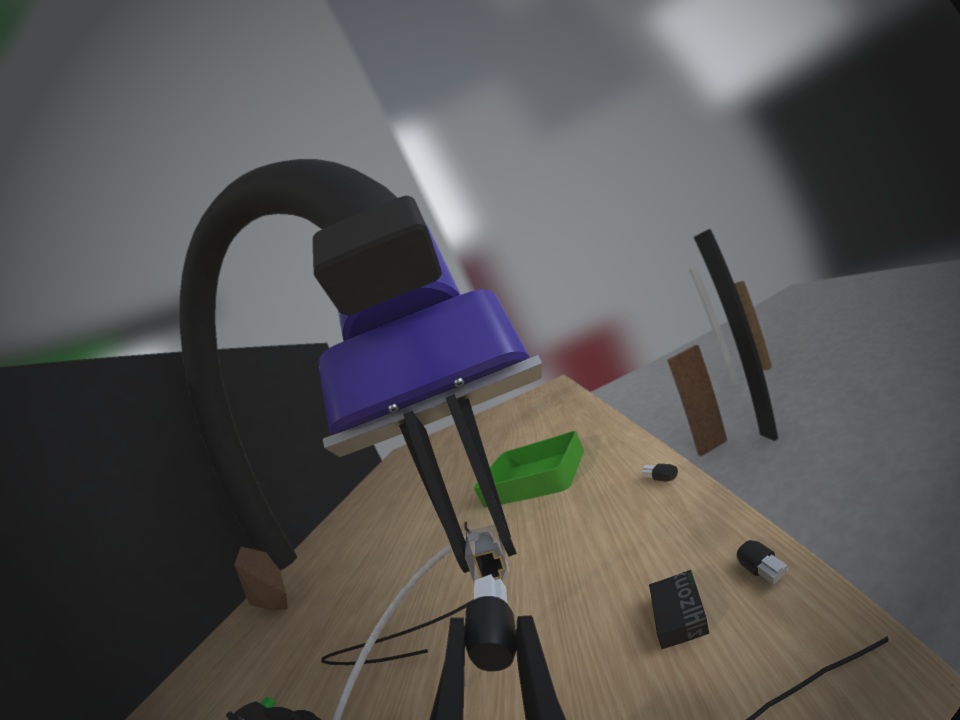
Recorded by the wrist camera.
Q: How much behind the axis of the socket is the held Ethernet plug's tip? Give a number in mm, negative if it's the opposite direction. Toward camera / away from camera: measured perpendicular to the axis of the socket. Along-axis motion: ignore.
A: 0.0

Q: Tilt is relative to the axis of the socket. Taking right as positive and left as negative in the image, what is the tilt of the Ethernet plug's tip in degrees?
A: 2°

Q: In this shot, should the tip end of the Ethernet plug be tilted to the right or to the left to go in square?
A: It should be tilted to the left.

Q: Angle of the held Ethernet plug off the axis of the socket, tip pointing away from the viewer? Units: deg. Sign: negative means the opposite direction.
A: -5

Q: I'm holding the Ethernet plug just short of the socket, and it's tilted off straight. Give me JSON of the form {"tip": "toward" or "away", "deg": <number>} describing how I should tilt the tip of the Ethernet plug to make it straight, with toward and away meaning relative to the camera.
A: {"tip": "away", "deg": 5}

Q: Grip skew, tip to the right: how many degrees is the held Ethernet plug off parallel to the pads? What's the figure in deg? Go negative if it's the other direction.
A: 2

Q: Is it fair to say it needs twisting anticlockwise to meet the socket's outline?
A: No

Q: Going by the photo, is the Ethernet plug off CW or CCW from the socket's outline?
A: It's off 10° CCW.
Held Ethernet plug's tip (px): (489, 587)
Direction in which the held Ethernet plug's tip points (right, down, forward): [0.02, -0.06, 1.00]

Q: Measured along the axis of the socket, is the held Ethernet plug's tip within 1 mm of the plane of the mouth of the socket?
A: No
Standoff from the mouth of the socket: 16.4 mm
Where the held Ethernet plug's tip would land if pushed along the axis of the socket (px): (487, 566)
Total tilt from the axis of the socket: 5 degrees
